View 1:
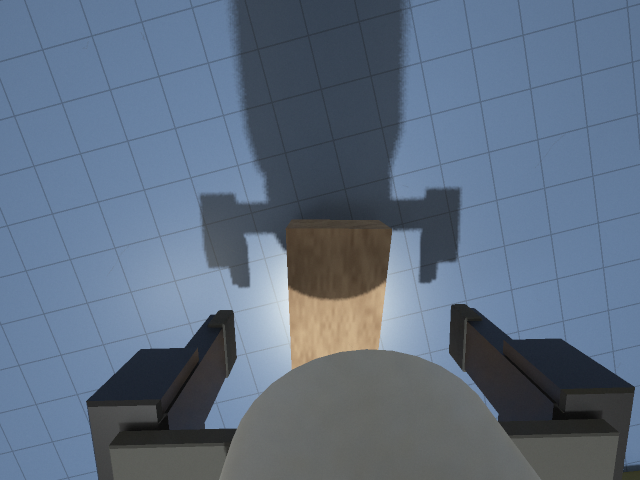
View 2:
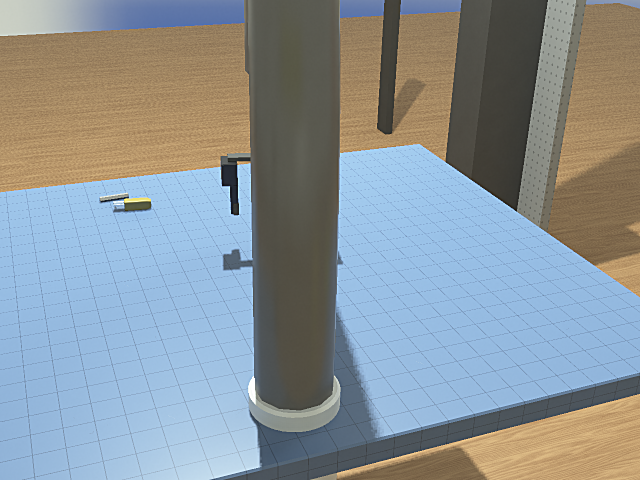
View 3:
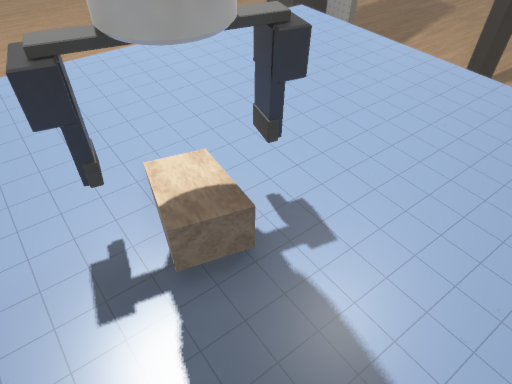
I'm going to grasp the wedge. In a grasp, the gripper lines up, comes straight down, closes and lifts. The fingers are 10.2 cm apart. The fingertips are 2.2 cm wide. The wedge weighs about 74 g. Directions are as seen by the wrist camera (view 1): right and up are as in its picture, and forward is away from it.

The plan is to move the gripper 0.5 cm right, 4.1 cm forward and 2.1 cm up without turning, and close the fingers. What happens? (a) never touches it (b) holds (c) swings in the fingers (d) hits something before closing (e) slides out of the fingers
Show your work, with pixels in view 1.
Open fingertips: [261, 280] and [432, 276]
Their height above the table: 0.9 cm
Way in: clear.
The fingers overlap it by 2.3 cm from their tips.
Width at the pads: 5.2 cm
Once gripped, the pads press on it head-on.
Weight: about 74 g
Center of mass: [335, 290], 0.6 cm horizontally from the middle of where it's gripped
The pads can hold that.
Answer: b

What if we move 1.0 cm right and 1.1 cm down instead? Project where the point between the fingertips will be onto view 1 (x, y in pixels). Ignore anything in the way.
[363, 355]

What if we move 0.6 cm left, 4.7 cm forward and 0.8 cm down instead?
[327, 325]

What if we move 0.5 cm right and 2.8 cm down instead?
[352, 389]
